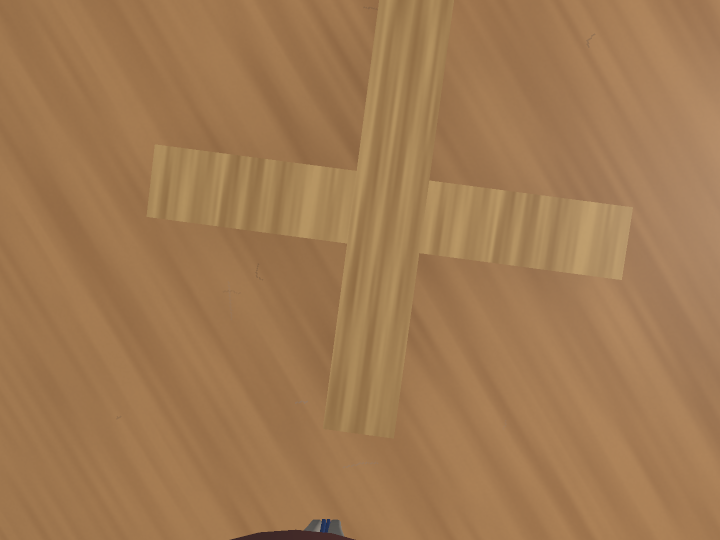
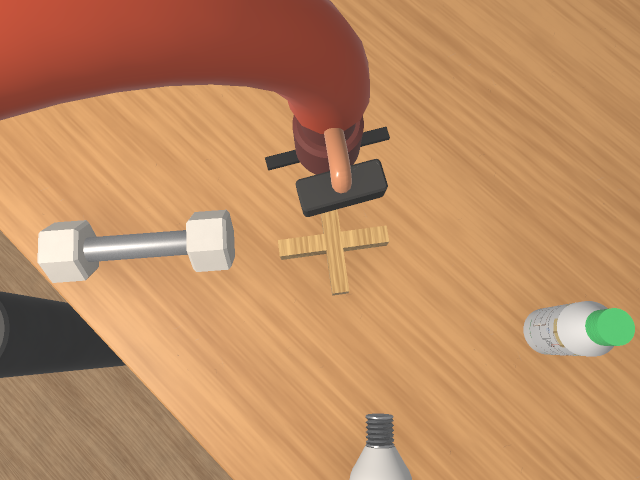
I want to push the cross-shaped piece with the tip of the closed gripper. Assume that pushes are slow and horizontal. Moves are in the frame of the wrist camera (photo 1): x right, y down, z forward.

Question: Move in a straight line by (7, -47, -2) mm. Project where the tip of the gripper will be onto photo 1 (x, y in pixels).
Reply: (355, 334)

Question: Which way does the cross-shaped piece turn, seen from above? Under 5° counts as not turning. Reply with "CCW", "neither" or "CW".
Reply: neither

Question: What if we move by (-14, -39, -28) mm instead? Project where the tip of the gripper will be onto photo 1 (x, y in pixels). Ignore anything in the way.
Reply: (248, 389)
